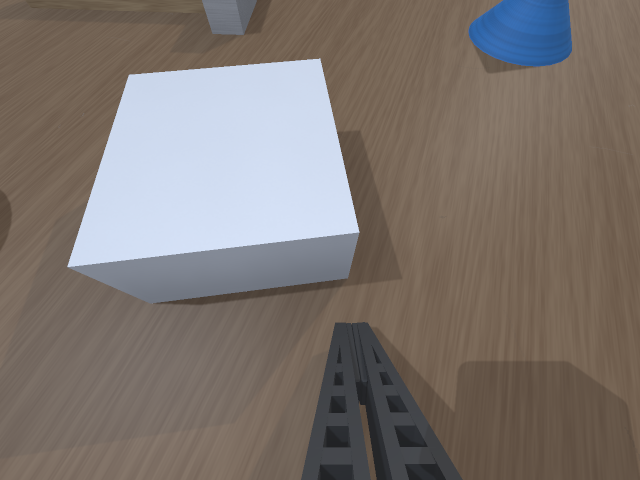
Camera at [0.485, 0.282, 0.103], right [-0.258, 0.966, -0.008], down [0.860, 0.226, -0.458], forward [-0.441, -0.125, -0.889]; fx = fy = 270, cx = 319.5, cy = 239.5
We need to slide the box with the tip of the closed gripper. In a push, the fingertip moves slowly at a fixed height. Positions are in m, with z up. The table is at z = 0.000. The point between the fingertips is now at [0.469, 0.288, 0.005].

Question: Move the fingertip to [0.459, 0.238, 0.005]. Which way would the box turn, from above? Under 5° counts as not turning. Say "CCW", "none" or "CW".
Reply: CW

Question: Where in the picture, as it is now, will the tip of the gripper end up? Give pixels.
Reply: [229, 271]

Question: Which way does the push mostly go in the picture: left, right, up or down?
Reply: left
